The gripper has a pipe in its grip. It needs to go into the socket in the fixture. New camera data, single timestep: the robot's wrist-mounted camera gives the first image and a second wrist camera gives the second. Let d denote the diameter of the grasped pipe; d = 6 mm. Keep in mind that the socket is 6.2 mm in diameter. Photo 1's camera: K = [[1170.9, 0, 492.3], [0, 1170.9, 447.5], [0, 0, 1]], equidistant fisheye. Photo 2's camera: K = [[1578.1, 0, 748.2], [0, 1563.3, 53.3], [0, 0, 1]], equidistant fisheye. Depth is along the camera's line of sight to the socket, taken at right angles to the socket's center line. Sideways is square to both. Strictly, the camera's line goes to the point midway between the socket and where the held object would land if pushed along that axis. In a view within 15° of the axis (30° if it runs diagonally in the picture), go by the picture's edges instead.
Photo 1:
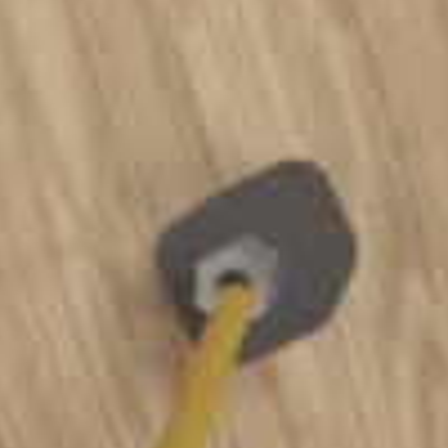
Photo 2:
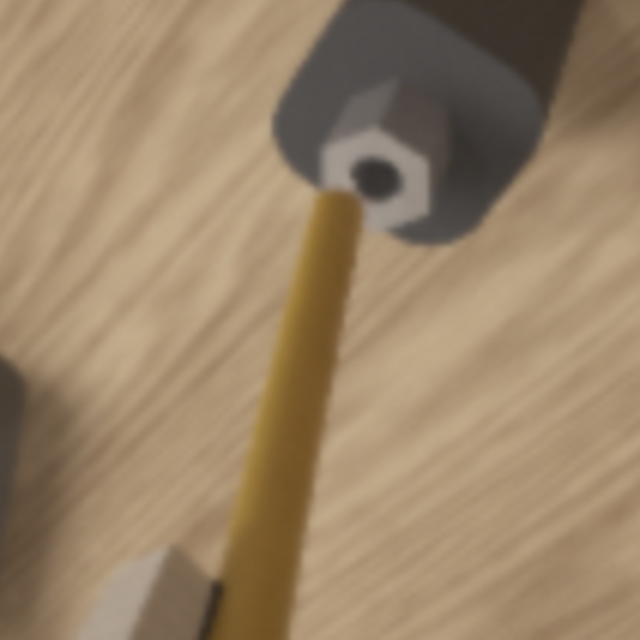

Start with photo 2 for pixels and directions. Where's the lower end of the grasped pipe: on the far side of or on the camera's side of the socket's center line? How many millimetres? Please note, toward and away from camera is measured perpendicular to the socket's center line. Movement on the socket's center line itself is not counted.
1.4 mm to the camera's side
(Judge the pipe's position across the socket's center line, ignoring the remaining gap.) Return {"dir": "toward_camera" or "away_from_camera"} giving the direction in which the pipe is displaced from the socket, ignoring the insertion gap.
{"dir": "toward_camera"}
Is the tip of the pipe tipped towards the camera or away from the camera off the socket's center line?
Away
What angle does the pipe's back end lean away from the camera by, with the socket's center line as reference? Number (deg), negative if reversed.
-10
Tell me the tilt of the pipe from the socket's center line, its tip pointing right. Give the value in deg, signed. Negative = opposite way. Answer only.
-5
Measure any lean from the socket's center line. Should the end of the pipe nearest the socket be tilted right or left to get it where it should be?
right
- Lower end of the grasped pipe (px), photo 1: (235, 301)
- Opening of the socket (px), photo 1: (232, 287)
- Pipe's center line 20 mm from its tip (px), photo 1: (214, 356)
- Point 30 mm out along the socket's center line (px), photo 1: (193, 330)
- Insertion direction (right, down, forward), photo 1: [-0.02, -0.34, 0.94]
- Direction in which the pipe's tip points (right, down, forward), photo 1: [-0.03, -0.52, 0.85]
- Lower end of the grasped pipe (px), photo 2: (338, 211)
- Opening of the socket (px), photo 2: (375, 181)
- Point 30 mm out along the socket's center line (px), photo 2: (308, 328)
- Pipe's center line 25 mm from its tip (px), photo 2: (313, 318)
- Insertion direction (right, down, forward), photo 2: [0.03, -0.43, 0.90]
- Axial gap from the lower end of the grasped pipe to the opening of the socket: 10.9 mm
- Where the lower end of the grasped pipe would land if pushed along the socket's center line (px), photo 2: (362, 163)
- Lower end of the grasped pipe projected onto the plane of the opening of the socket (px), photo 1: (247, 287)
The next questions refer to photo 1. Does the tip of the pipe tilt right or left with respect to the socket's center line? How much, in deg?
1° left
